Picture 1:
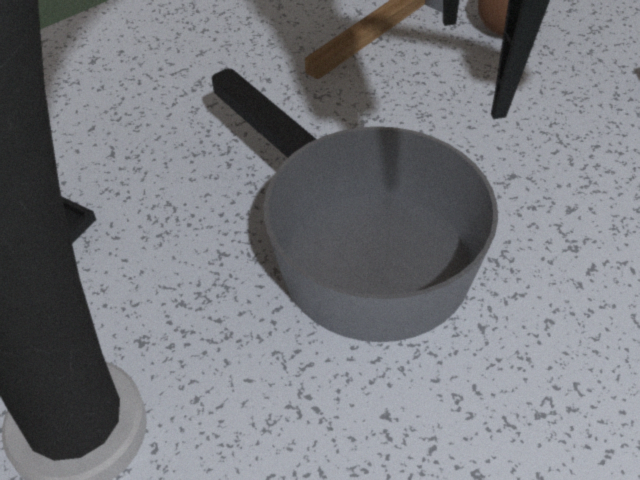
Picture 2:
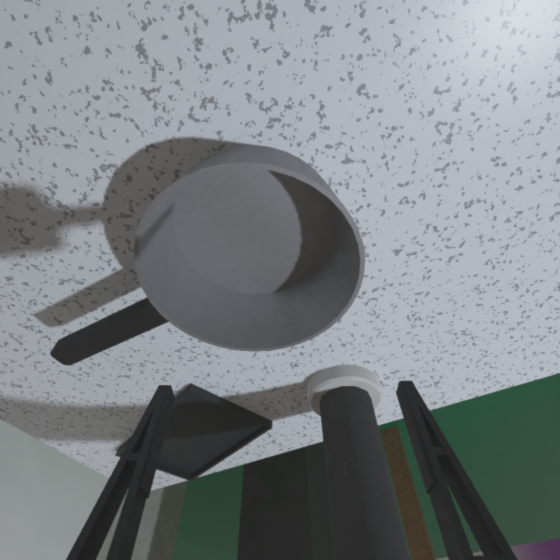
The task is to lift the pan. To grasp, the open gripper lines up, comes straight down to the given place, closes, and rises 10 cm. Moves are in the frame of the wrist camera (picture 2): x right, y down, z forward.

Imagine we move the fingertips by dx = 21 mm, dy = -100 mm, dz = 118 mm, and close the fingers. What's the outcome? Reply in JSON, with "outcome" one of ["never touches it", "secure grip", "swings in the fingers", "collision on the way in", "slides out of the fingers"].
{"outcome": "swings in the fingers"}

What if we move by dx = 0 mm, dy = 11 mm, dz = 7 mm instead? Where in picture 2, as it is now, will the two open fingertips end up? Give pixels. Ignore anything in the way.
(178, 414) and (391, 410)

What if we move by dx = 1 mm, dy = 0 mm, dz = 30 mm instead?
(194, 370) and (377, 367)
